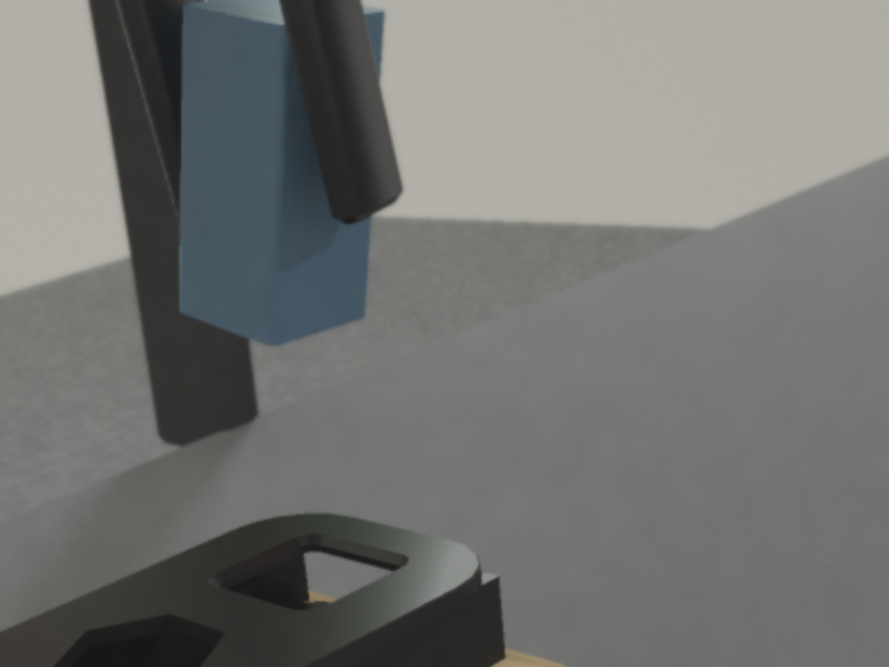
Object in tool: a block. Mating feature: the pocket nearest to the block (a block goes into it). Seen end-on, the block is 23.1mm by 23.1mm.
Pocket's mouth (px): (308, 569)
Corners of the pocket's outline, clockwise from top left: (211, 579), (309, 535), (406, 559), (307, 609)
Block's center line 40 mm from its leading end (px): (281, 69)
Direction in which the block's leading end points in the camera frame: [-0.02, 0.89, 0.45]
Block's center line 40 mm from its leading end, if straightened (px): (241, 67)
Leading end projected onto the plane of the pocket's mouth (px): (305, 583)
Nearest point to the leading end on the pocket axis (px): (276, 304)
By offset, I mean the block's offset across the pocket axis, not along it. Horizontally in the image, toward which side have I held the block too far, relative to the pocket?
The left.
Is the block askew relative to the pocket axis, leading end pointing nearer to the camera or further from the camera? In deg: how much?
Further, 7°
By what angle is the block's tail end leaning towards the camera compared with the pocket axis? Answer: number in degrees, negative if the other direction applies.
7
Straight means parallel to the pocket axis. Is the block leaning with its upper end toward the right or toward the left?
Its upper end is leaning toward the right.
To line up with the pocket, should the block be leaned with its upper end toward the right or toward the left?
Its upper end should be leaned toward the left.
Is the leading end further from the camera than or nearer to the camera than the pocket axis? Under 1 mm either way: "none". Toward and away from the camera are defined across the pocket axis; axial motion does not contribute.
Nearer
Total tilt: 11°
